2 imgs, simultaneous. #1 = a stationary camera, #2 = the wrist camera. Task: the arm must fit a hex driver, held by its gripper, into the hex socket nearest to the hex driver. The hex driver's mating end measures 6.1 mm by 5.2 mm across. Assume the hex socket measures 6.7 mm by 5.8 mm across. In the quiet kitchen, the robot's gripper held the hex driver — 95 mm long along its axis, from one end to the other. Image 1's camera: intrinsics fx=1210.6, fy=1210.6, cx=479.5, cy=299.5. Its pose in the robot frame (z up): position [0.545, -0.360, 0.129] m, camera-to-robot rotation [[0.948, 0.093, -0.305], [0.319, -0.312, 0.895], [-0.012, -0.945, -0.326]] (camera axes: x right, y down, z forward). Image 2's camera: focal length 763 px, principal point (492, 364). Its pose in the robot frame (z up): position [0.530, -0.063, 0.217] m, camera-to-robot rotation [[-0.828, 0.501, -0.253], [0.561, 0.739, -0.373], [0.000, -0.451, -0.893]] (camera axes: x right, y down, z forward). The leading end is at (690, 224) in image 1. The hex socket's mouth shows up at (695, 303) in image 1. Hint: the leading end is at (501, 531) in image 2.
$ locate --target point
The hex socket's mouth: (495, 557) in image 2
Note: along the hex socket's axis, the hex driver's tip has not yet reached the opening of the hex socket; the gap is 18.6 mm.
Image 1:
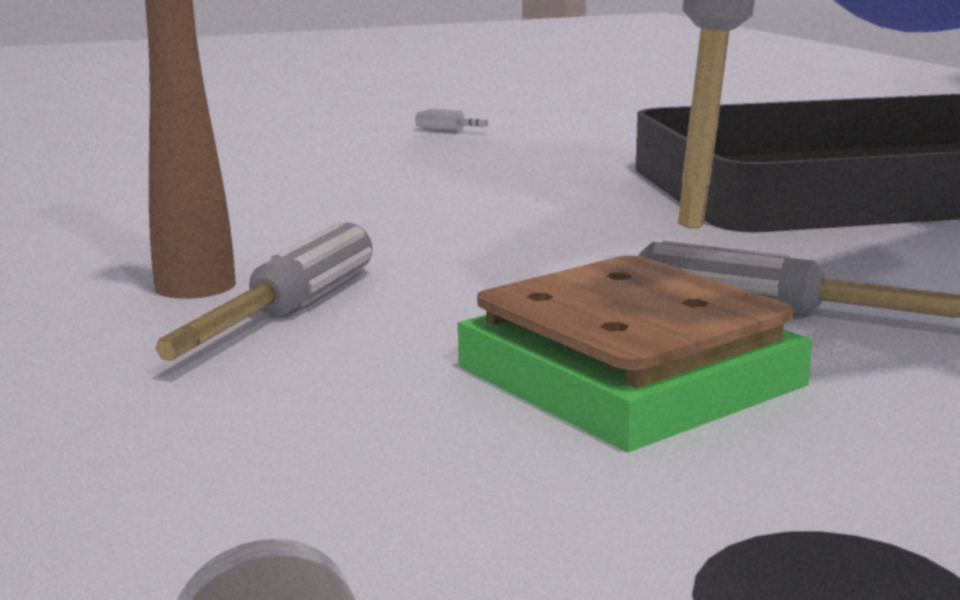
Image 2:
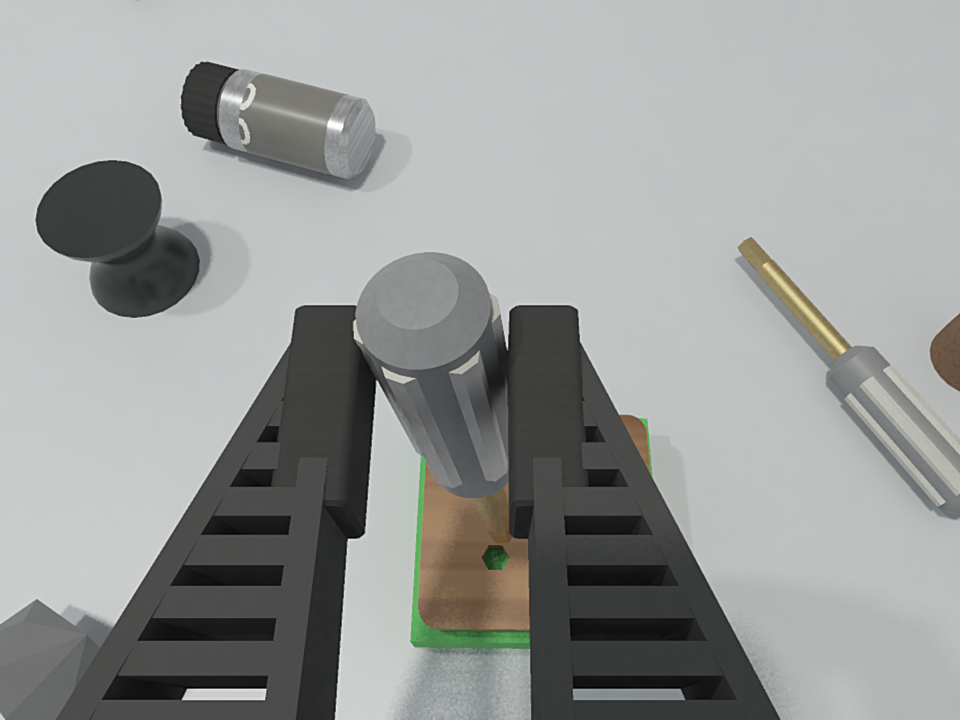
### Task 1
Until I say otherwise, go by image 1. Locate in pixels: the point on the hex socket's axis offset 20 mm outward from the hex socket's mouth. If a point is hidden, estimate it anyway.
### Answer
(699, 219)

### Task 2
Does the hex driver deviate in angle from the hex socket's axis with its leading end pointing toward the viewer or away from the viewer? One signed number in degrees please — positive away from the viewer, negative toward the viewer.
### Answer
4

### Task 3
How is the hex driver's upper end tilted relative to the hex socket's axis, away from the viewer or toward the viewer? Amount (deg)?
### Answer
4° toward

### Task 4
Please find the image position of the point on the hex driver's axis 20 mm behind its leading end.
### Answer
(701, 139)

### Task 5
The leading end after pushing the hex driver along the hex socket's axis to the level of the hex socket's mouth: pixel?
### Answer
(687, 302)

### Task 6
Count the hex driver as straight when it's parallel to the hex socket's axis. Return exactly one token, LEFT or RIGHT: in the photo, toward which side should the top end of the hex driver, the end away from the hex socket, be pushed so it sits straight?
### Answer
LEFT

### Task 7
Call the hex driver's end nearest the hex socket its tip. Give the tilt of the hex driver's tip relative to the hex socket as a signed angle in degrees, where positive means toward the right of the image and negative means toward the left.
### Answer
-4°

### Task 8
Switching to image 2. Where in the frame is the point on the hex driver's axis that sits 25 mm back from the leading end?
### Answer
(489, 496)

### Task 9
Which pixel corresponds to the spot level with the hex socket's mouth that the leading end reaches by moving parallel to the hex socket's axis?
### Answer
(501, 551)

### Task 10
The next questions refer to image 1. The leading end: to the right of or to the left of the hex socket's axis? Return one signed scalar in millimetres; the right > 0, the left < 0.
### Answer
-1.9

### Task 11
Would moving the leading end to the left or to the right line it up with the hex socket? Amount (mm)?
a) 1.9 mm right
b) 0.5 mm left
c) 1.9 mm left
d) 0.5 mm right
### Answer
a

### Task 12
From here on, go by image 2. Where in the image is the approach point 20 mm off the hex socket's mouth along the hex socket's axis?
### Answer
(495, 536)

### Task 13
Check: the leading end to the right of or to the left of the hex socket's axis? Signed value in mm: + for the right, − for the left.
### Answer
1.3

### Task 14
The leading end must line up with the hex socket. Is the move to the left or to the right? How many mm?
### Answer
1.3 mm left
